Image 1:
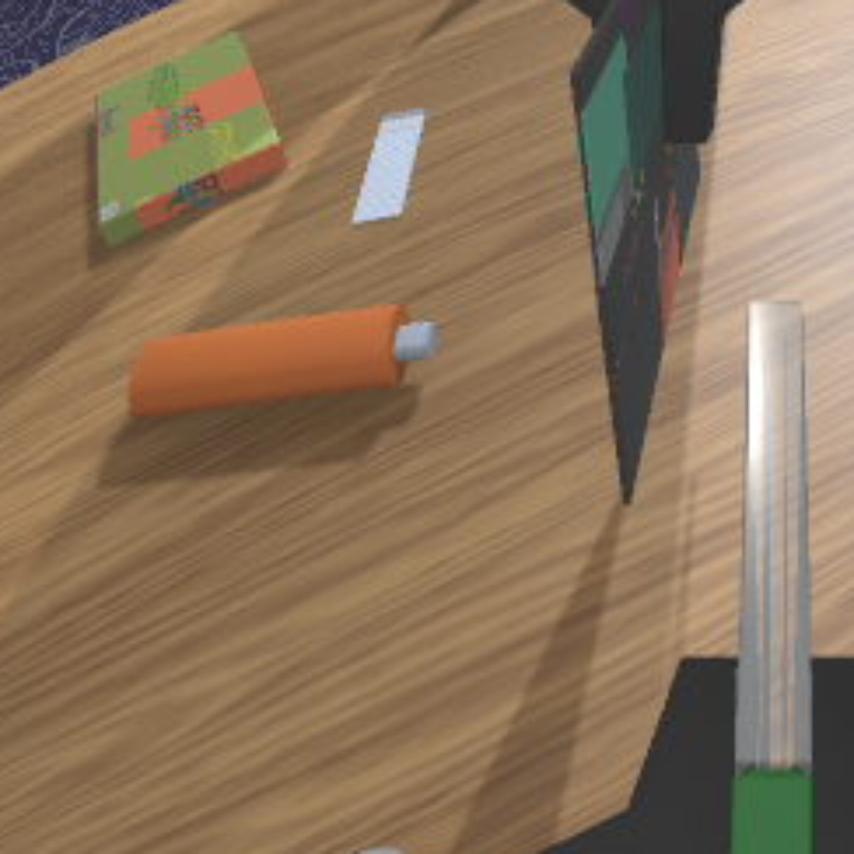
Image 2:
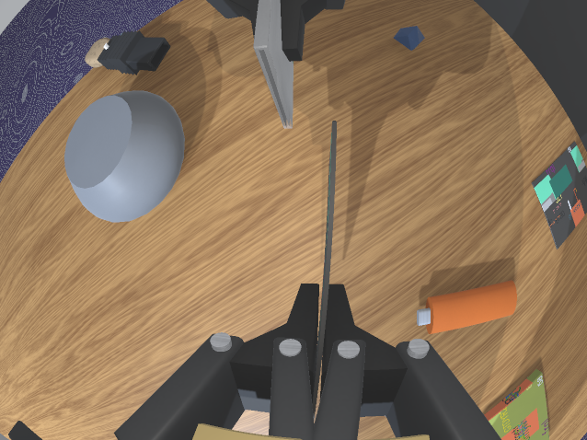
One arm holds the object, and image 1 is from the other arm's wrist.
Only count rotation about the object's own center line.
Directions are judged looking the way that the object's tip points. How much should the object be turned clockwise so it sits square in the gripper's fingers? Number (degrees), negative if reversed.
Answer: 0
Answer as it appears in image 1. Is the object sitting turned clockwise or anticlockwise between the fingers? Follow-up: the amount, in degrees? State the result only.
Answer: 0 deg
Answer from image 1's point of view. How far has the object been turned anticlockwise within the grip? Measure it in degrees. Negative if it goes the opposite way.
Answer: 0
